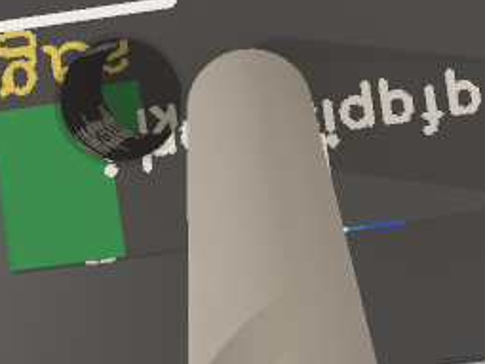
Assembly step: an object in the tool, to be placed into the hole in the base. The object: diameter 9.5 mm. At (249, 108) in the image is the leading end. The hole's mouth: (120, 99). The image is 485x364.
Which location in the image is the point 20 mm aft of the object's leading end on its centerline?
(262, 210)

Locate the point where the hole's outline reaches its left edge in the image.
(59, 99)

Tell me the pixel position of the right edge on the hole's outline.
(181, 100)

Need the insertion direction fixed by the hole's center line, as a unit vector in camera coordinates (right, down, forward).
[0.10, -0.02, 1.00]

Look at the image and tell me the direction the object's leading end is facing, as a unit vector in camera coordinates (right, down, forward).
[0.00, -0.27, 0.96]

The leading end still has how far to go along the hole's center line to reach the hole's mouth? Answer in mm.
Unclear when looking along the axis: roughly 0 to 12 mm. A side view would help.

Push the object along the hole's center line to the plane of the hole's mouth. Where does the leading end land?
(251, 106)

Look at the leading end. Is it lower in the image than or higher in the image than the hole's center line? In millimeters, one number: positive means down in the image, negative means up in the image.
0.4

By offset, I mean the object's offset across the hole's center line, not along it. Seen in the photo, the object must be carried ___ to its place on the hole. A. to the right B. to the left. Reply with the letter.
B

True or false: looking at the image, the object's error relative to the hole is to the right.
True

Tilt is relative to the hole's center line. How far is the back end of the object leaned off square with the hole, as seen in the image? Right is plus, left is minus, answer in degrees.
5°

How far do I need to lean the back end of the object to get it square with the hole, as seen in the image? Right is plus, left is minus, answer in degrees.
-5°

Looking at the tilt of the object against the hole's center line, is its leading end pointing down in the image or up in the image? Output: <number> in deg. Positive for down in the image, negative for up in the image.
-14
